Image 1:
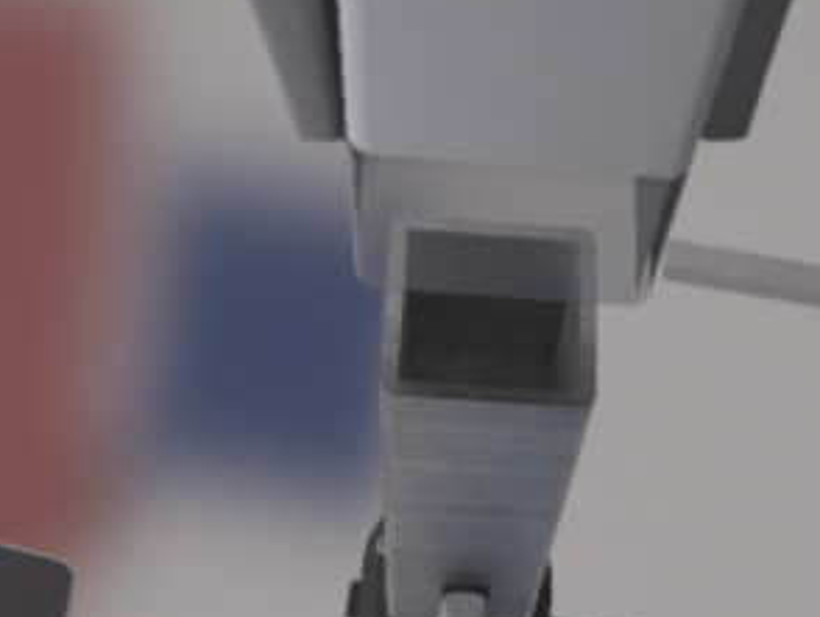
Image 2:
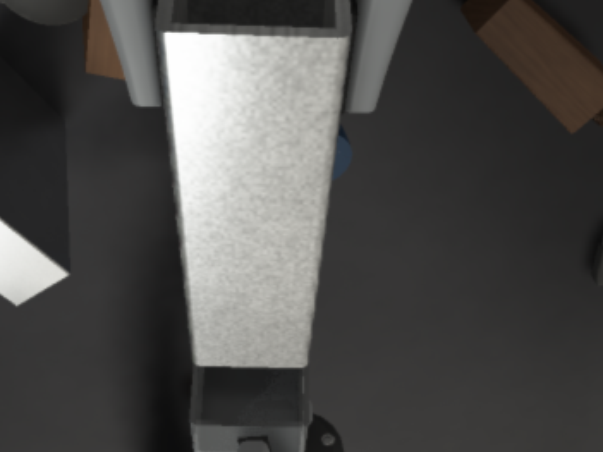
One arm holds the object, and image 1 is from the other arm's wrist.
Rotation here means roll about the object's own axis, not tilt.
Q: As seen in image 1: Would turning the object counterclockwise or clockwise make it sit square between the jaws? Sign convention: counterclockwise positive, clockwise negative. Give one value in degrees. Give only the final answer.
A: 0
